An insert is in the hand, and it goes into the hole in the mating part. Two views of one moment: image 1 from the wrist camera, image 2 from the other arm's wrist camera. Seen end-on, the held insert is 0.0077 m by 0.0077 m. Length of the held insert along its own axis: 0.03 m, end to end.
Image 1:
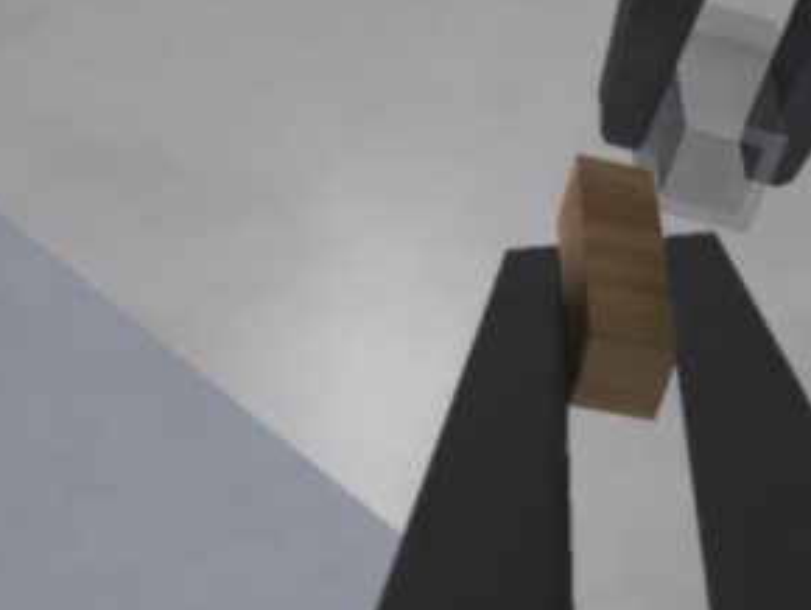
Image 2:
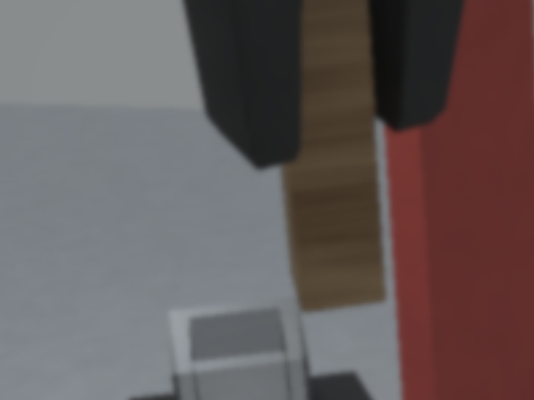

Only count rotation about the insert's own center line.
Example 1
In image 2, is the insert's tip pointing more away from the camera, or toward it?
Away
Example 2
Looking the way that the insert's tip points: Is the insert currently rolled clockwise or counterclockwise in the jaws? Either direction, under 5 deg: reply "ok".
Clockwise
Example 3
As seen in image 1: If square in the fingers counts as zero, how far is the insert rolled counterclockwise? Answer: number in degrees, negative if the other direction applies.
-19
